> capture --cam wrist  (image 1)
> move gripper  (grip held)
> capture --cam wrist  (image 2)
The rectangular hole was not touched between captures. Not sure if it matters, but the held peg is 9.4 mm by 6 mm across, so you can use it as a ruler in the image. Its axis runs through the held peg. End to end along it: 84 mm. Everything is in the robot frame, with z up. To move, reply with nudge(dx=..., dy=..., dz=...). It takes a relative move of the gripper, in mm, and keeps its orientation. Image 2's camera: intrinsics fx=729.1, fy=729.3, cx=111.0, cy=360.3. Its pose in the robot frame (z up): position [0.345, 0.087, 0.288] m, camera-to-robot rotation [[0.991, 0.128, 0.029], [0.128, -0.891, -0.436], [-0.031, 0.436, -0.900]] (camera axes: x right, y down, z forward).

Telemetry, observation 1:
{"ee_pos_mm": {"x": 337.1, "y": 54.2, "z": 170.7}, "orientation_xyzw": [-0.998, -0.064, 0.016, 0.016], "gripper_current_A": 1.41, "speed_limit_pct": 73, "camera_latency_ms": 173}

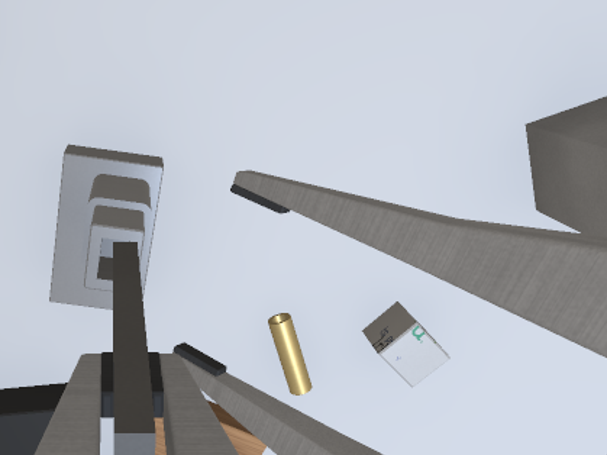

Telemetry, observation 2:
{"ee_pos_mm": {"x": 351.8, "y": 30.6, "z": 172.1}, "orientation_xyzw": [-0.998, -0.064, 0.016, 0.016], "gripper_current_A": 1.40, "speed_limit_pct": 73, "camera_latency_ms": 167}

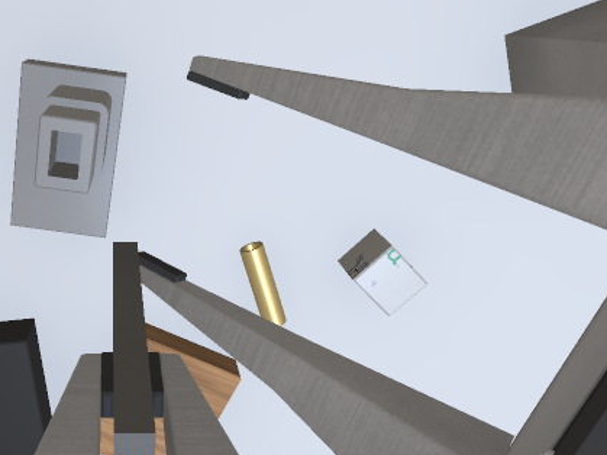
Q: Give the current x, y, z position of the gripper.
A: {"x": 351.8, "y": 30.6, "z": 172.1}
